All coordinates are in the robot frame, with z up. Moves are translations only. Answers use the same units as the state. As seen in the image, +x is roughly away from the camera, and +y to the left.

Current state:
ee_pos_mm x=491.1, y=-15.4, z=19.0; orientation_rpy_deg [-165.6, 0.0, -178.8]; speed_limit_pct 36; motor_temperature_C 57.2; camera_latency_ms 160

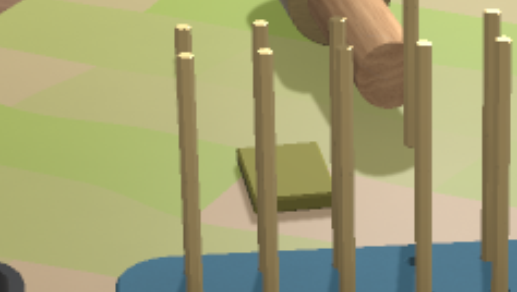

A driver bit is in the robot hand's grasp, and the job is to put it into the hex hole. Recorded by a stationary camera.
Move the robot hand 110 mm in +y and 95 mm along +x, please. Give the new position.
x=586.1, y=94.6, z=19.0
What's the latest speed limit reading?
36%
